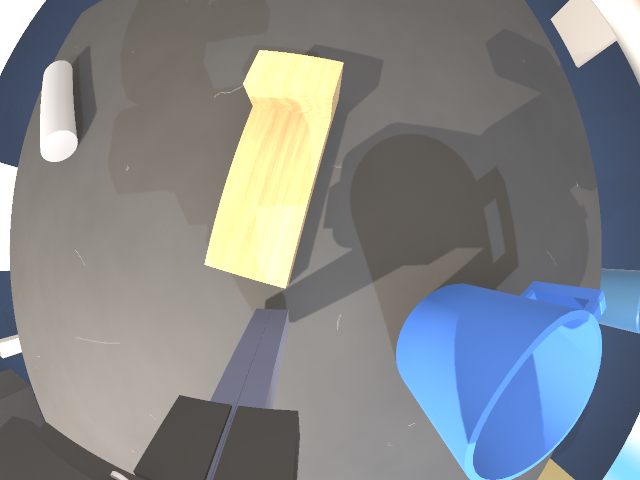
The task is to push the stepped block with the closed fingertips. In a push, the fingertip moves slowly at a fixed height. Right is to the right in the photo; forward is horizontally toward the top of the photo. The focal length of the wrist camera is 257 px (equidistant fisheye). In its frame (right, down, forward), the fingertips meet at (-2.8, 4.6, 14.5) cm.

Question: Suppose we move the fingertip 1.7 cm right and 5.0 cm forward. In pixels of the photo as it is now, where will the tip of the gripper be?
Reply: (301, 233)

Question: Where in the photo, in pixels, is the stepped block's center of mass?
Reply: (279, 148)

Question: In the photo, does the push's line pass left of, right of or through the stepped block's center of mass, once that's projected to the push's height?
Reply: Right of it

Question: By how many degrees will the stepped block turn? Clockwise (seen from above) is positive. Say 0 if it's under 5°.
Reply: -11

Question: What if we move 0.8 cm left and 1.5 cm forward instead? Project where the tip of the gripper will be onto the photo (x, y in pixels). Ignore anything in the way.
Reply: (258, 292)

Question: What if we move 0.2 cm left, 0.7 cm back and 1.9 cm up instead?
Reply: (262, 339)

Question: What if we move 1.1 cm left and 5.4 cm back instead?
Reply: (260, 393)

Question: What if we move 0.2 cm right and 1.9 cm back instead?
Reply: (277, 347)

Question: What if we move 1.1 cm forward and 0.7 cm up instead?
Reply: (270, 302)
